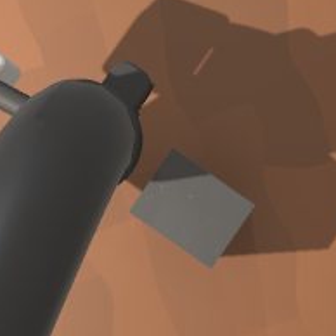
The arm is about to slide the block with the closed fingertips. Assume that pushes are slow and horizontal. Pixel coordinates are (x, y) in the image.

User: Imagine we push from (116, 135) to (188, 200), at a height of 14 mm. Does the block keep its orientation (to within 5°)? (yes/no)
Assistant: yes
